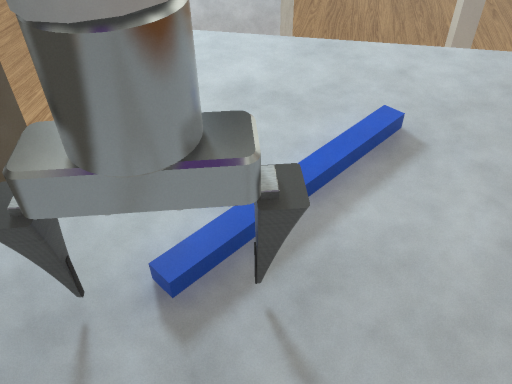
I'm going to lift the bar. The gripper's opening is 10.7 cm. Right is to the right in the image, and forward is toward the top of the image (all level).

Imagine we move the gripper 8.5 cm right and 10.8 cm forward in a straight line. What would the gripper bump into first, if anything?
Nothing
